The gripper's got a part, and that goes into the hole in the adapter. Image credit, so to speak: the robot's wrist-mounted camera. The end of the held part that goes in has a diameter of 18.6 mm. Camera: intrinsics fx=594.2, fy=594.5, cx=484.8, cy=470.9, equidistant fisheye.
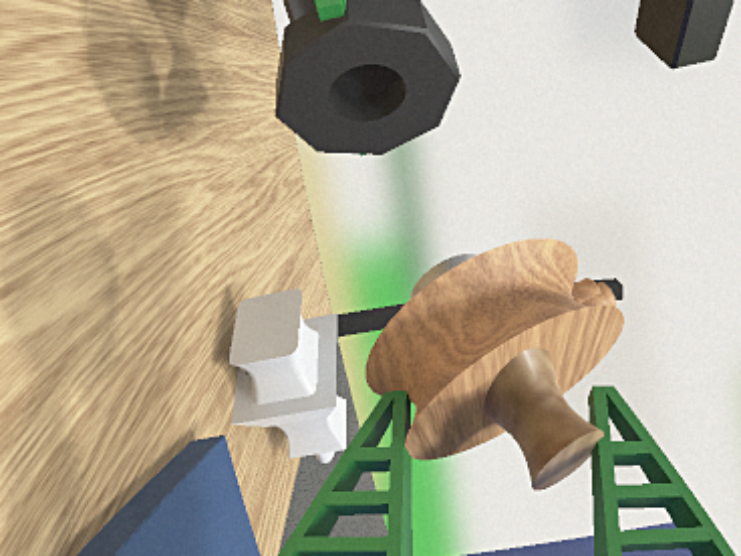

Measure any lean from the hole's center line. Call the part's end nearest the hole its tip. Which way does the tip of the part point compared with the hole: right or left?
Left

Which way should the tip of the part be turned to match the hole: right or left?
Right

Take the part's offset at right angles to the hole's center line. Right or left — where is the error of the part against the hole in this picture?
Right
